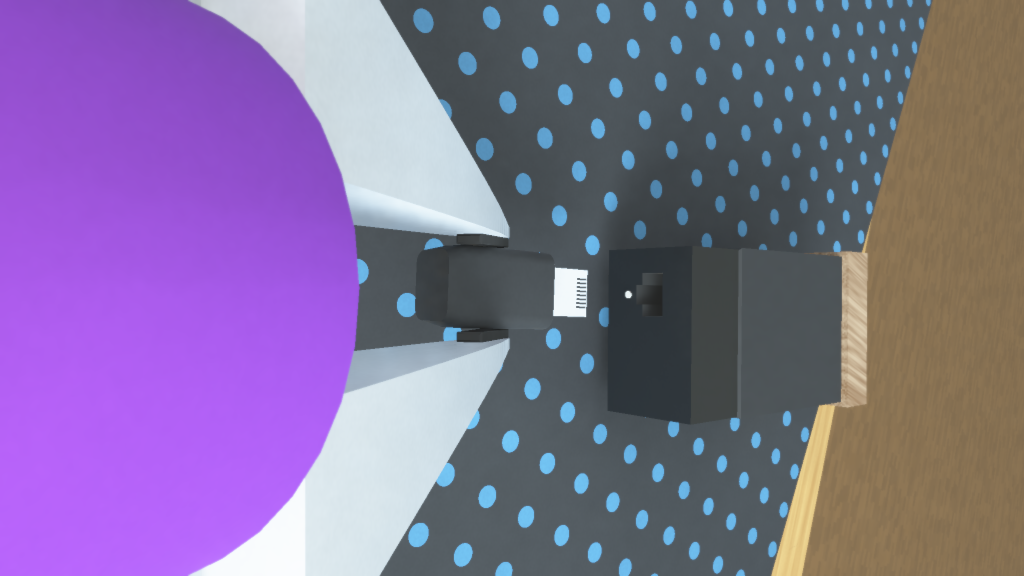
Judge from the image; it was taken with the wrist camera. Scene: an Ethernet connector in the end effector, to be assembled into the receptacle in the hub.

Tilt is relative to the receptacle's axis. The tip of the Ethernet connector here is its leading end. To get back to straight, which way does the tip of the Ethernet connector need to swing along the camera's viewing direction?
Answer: Toward the camera
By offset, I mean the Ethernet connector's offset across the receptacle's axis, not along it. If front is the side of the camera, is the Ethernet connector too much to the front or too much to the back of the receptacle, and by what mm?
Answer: Too much to the back, 1 mm.
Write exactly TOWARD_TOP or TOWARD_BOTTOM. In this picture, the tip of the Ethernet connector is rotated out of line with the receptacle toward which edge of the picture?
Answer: TOWARD_BOTTOM
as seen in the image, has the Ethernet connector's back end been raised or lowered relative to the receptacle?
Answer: it's been raised.
